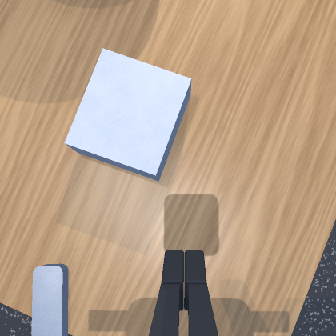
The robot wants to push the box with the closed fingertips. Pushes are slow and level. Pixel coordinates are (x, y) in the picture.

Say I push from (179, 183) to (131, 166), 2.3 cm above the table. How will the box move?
It slides, and turns clockwise by about 25° (seen from above).
